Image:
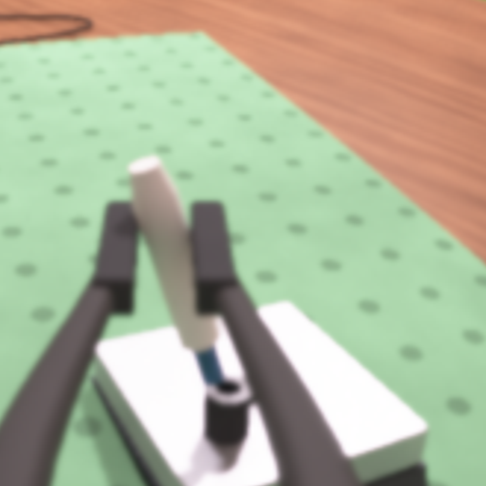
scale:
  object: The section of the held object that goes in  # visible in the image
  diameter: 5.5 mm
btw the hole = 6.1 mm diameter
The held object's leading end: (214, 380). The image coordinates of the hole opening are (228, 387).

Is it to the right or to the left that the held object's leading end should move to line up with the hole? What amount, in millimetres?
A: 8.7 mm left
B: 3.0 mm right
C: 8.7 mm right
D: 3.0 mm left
B

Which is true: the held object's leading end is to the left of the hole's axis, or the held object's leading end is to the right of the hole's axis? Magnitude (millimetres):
3.0 mm left

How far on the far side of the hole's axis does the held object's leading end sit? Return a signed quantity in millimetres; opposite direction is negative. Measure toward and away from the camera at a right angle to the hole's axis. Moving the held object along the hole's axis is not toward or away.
-2.3

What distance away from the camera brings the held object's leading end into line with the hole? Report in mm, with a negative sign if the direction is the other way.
2.3

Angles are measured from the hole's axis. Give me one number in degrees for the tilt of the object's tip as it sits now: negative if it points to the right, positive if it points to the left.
-16.5°

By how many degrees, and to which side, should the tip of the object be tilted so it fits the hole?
16.5° to the left

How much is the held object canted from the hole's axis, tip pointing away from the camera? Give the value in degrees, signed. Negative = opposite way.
1.9

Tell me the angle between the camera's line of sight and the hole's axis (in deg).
55.2

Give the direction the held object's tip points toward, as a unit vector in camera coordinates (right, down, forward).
[0.29, 0.87, 0.40]

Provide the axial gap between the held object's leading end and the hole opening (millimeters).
3.2

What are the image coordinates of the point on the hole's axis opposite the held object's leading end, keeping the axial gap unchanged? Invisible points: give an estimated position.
(228, 375)

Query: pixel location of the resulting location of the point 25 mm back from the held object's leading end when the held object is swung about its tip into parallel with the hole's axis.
(218, 276)

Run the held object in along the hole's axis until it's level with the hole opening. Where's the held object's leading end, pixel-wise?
(214, 393)
